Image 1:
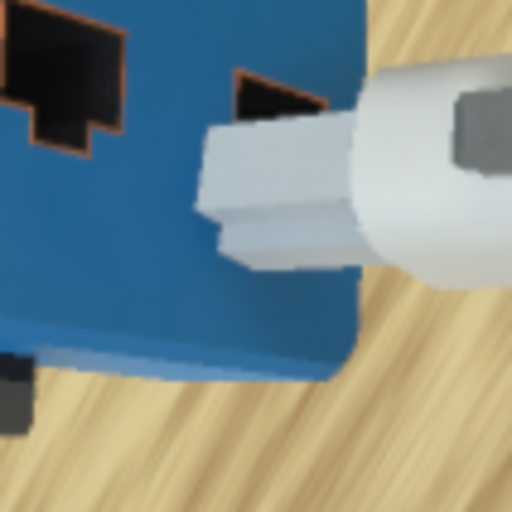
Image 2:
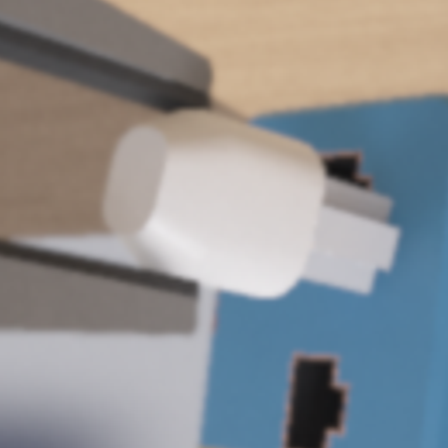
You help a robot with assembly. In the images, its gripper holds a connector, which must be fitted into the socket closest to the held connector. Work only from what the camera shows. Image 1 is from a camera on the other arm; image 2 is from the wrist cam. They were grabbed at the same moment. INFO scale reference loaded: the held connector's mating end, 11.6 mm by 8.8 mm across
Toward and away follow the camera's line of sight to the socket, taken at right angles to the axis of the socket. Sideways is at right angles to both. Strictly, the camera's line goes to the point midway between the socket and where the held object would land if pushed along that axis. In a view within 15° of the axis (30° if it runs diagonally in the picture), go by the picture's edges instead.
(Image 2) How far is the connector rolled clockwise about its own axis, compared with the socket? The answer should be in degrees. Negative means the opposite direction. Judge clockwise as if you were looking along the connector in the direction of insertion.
10
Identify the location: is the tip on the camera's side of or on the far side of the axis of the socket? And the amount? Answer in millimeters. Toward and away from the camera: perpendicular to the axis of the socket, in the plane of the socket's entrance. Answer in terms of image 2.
camera's side, 7 mm
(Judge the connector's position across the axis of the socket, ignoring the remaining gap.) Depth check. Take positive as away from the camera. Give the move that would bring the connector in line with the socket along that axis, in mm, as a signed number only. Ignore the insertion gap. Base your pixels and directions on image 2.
+7
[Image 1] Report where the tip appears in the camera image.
x=244, y=193
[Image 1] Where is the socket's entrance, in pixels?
x=281, y=132
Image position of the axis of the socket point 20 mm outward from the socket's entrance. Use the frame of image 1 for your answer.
x=502, y=109
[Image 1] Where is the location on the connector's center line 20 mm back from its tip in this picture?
x=472, y=175
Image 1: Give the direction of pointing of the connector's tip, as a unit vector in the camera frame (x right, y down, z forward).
[-0.75, -0.04, 0.66]
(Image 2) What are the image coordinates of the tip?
x=361, y=242
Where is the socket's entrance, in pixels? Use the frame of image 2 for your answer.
x=333, y=202
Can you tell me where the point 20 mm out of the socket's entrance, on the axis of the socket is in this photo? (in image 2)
x=215, y=167
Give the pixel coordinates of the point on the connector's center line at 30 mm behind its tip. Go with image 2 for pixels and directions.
x=174, y=191
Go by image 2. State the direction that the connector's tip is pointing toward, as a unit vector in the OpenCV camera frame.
[0.72, 0.03, 0.70]
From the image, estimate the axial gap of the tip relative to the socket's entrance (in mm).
1 mm
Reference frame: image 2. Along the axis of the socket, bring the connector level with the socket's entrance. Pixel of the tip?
x=364, y=243
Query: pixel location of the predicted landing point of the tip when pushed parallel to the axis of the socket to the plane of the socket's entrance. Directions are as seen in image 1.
x=239, y=194
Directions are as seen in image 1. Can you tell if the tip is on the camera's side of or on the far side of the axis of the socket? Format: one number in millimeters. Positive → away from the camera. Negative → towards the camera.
-7
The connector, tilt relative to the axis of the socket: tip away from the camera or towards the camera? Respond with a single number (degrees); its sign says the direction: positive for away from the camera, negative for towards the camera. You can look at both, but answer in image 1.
0
